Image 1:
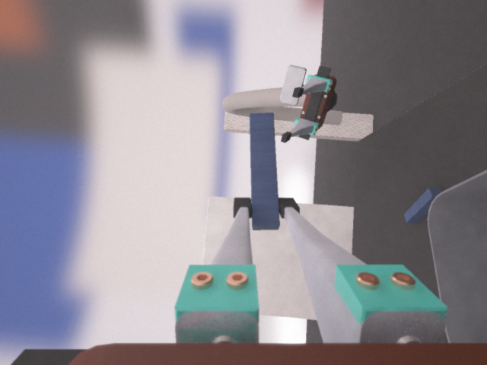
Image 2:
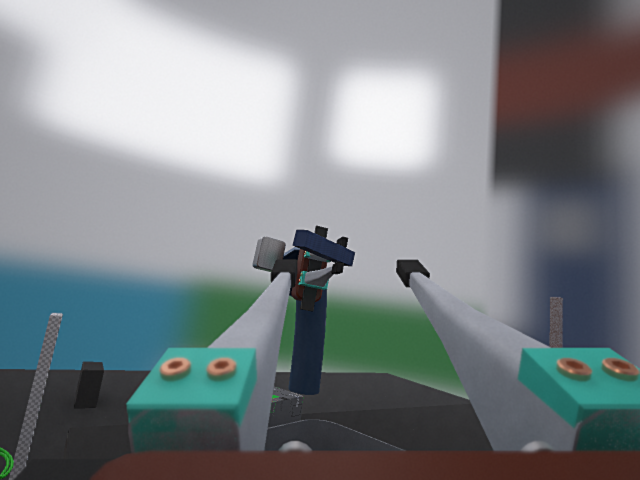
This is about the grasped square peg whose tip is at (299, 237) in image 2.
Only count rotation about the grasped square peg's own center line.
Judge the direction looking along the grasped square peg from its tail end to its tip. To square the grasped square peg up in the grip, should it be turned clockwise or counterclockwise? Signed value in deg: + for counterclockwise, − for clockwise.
-4
